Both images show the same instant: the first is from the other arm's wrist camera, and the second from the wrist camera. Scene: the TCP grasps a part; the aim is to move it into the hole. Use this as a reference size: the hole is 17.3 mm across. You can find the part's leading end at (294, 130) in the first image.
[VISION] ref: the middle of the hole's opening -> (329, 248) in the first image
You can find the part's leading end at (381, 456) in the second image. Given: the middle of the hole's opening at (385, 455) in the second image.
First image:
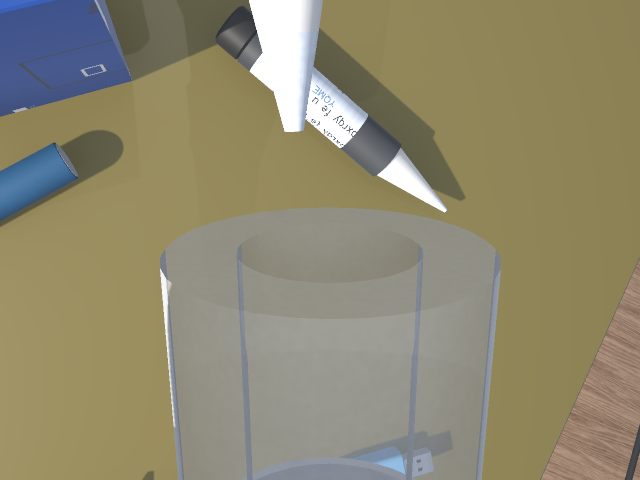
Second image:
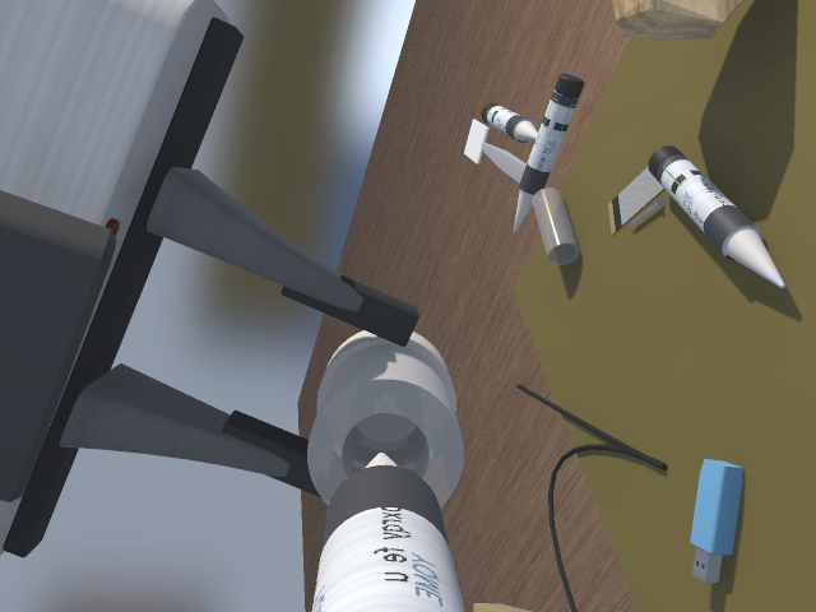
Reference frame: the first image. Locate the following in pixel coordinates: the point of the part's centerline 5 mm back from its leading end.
(290, 69)

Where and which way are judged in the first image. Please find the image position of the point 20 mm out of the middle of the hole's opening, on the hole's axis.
(330, 22)

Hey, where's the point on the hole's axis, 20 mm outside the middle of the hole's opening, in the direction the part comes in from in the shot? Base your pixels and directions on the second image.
(384, 493)

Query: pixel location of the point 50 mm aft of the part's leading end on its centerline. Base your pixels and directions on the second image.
(386, 580)

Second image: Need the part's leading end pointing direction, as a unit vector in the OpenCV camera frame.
[-0.05, -0.10, 0.99]

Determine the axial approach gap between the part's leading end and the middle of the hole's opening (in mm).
11.3 mm

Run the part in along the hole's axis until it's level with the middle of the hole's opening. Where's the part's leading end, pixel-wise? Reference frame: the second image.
(382, 437)

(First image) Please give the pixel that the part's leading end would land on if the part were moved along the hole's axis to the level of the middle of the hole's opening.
(296, 256)

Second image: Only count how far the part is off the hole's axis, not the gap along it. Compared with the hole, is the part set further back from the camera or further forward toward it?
Further forward

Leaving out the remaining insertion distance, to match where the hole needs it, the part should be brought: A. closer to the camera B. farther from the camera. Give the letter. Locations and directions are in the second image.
B

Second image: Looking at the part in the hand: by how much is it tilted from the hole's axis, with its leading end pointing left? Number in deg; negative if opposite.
1

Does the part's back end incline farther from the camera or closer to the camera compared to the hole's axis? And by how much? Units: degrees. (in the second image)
closer, 2 degrees

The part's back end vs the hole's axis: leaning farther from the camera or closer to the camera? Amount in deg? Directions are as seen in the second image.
closer, 2 degrees

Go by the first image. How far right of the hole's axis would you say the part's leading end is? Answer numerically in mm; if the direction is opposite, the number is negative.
-3.1

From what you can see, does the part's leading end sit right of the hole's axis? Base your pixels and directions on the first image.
no

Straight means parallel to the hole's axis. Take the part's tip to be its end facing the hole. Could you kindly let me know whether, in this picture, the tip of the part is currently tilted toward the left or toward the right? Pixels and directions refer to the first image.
The tip is tilted toward the right.

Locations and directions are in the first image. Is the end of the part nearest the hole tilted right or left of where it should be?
right
